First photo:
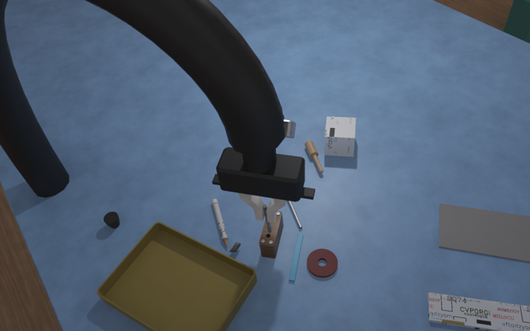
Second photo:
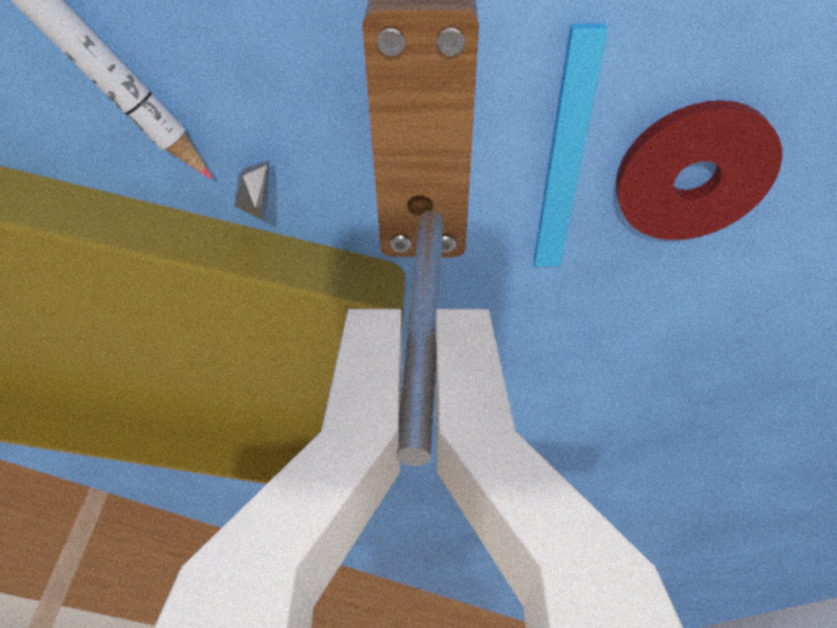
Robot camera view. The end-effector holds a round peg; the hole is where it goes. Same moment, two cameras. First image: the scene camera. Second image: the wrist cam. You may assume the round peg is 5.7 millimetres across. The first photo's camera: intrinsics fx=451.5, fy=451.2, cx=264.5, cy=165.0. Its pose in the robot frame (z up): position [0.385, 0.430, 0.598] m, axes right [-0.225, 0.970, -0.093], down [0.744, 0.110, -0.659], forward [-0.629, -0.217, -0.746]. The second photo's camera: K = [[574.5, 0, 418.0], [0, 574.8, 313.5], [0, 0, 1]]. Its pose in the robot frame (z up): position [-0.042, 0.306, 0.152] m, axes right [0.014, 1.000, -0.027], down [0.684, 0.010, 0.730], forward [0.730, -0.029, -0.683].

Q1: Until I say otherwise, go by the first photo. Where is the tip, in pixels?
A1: [269, 231]
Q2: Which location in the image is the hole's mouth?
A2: [268, 235]
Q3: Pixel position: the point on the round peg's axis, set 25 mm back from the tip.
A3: [267, 221]
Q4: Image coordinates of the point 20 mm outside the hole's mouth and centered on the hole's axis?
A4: [266, 228]
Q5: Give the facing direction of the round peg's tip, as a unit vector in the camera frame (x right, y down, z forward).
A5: [0.13, 0.66, 0.74]
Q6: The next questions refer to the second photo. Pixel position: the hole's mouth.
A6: [419, 207]
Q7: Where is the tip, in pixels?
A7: [430, 220]
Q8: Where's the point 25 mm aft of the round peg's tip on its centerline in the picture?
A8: [425, 296]
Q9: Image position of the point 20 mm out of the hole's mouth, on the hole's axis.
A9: [417, 260]
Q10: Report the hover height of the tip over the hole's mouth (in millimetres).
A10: 9
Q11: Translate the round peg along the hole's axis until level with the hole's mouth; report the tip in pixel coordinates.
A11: [431, 198]
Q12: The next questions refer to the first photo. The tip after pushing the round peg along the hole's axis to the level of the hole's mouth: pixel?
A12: [270, 234]
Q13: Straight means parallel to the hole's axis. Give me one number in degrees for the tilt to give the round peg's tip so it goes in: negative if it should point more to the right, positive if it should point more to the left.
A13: +2°
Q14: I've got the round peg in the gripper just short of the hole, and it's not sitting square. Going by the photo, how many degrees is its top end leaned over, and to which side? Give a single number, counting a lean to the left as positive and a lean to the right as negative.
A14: 2°
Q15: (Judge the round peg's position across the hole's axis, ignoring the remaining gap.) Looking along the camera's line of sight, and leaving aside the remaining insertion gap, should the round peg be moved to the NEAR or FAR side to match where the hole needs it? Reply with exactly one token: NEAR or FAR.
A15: NEAR
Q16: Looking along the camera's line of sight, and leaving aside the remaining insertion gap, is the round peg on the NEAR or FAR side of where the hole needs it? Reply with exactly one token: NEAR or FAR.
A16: FAR
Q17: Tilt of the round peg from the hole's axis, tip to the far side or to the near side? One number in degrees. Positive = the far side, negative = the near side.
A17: -1
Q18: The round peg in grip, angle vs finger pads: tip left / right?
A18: Right
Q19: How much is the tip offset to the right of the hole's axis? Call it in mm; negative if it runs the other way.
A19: +4
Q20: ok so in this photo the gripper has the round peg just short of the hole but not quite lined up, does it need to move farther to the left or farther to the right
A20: farther to the left
